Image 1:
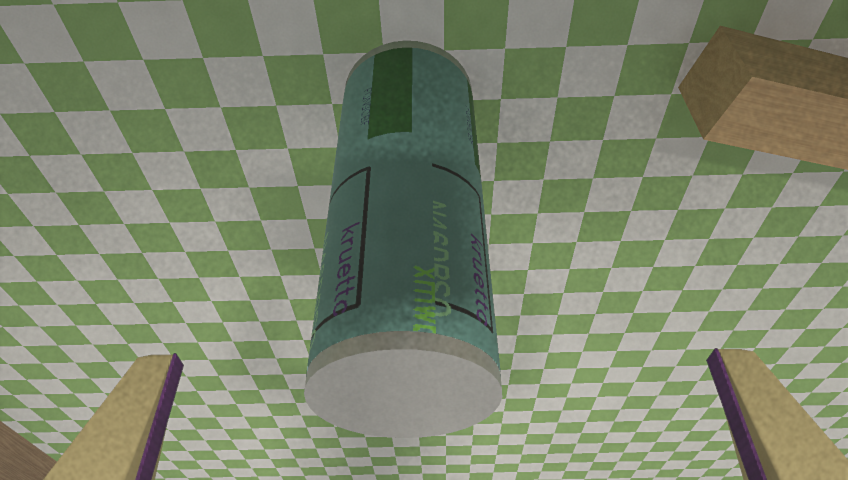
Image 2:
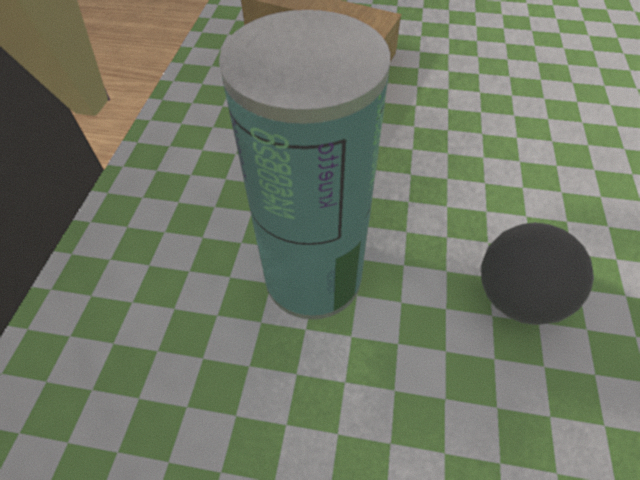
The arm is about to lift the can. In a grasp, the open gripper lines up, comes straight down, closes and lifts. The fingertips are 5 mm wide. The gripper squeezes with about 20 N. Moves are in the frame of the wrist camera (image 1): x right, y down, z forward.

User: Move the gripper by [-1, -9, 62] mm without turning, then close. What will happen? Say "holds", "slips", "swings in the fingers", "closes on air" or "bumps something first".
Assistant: holds

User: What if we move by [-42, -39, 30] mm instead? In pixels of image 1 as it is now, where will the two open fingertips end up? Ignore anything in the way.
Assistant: [66, 182] and [489, 178]

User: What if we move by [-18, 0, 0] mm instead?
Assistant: [92, 359] and [621, 353]

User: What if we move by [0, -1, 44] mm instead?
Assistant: [245, 324] and [633, 320]

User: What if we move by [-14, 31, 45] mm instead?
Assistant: [198, 438] and [583, 434]
